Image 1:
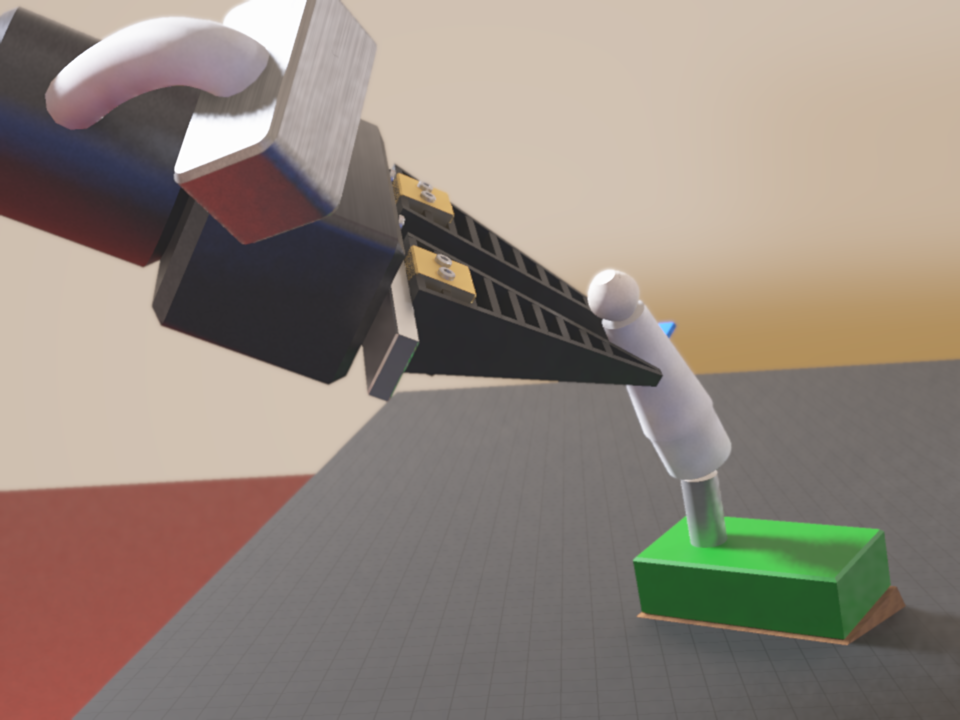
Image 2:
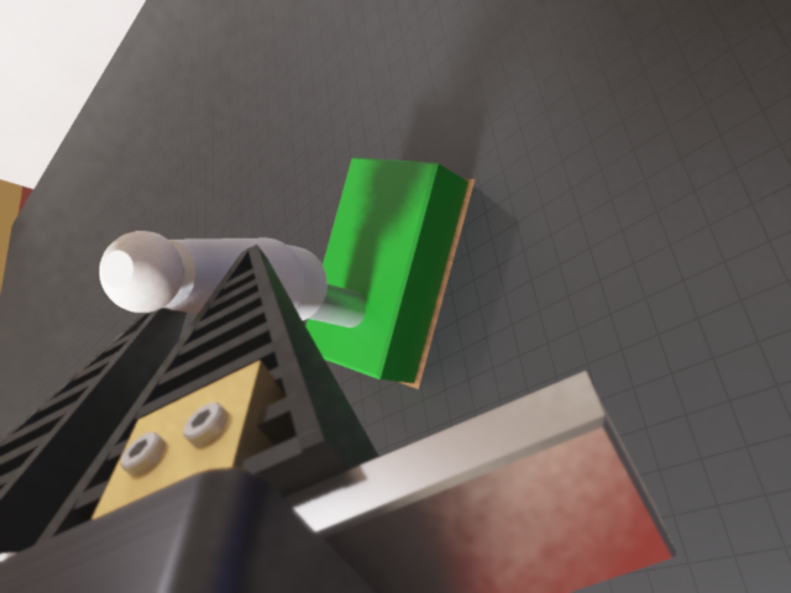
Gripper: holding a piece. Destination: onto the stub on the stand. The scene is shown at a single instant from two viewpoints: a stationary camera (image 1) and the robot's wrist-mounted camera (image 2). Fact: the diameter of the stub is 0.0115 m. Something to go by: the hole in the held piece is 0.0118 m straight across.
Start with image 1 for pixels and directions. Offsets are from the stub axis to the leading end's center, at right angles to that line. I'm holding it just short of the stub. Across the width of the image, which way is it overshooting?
To the right.

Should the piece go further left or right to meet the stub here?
left

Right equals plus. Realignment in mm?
-1.0 mm

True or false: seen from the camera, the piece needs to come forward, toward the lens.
False

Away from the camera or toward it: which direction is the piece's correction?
Away from the camera.

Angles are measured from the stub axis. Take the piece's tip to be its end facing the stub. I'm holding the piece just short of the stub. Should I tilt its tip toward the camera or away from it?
Toward the camera.

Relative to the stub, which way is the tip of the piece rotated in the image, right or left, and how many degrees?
Right, 15 degrees

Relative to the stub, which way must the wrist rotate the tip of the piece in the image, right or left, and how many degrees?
Left, 15 degrees
